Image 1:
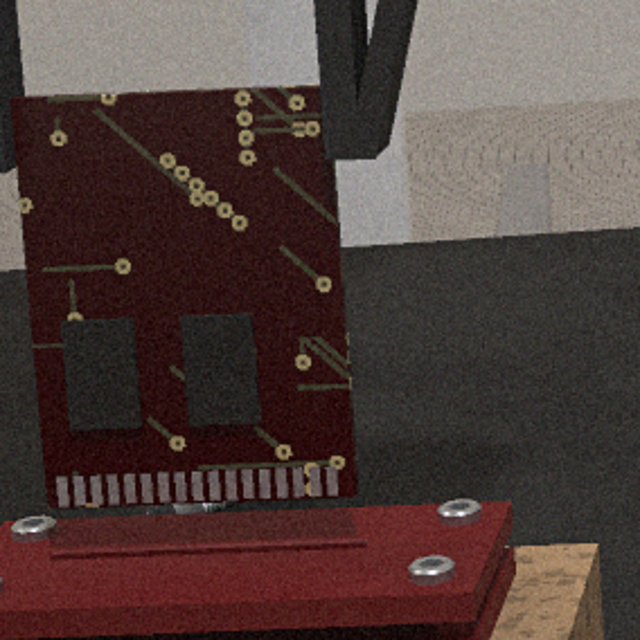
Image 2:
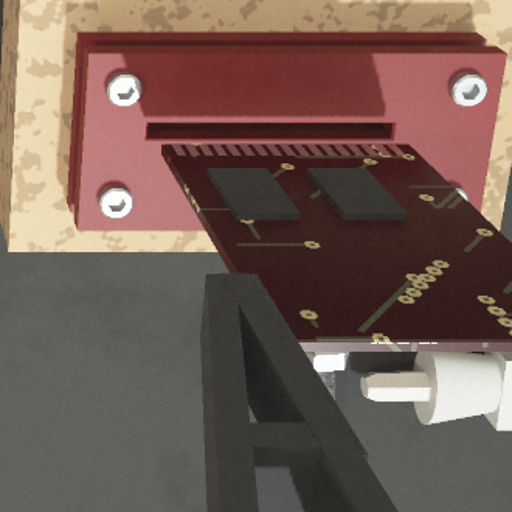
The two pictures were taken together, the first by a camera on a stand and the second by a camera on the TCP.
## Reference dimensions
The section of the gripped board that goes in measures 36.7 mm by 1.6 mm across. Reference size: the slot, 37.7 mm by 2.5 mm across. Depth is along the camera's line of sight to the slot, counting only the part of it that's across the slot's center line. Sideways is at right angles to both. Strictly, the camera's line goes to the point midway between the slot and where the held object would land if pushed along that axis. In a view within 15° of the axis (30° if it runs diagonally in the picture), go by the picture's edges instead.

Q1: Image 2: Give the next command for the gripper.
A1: It's lined up and straight, so push it straight in.
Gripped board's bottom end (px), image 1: (203, 501)
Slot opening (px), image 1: (207, 549)
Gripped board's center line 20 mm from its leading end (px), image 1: (190, 339)
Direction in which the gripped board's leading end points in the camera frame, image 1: [0.04, 0.99, 0.14]
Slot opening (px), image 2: (270, 131)
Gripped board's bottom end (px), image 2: (284, 148)
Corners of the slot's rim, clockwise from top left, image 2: (148, 123), (394, 123), (392, 139), (147, 139)
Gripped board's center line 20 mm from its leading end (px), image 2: (337, 214)
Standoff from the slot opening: 6 mm
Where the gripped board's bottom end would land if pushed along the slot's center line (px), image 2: (270, 131)
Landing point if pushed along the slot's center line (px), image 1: (207, 549)
